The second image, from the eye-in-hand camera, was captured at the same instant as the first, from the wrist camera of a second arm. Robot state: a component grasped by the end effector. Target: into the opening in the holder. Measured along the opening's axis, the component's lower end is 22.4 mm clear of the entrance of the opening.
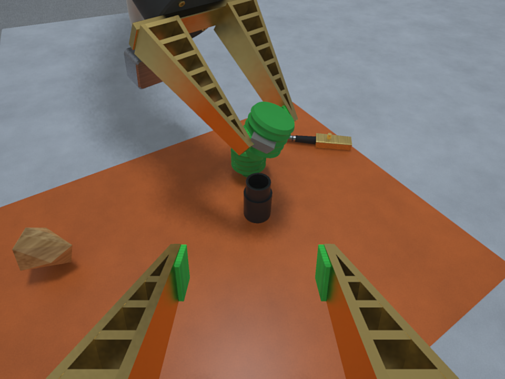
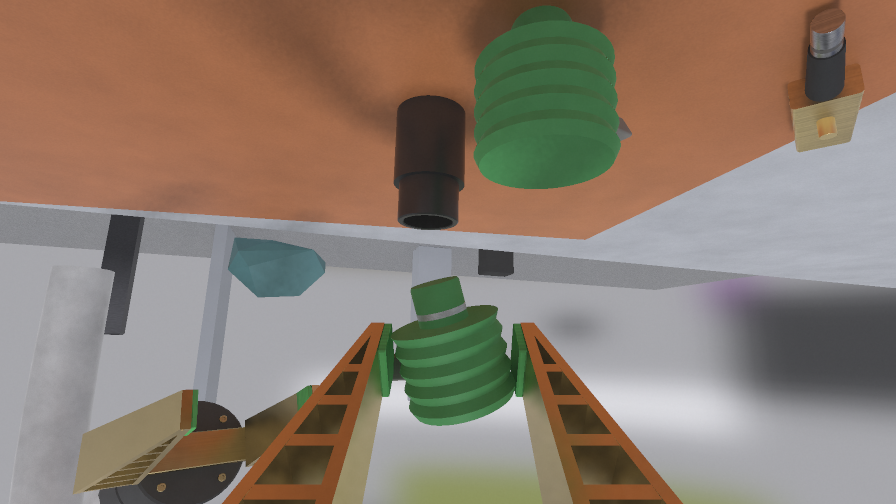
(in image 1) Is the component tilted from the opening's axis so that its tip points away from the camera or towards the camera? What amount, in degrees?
towards, 1°

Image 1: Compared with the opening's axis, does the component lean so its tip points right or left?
left

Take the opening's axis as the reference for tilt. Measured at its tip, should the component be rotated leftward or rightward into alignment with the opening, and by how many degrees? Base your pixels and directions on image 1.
Rightward, 21°

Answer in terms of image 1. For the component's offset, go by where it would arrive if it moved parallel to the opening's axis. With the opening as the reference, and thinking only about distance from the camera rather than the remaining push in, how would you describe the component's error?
Further from the camera than the target
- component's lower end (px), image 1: (254, 154)
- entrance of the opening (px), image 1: (258, 181)
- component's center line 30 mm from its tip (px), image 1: (269, 125)
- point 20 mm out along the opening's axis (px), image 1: (259, 163)
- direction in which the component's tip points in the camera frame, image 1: [-0.37, 0.65, 0.67]
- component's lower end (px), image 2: (434, 282)
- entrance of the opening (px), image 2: (427, 222)
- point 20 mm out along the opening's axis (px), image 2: (426, 278)
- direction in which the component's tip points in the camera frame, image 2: [-0.25, -0.97, -0.04]
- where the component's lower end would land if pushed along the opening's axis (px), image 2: (436, 215)
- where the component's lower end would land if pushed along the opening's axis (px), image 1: (253, 173)

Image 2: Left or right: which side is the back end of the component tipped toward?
Right
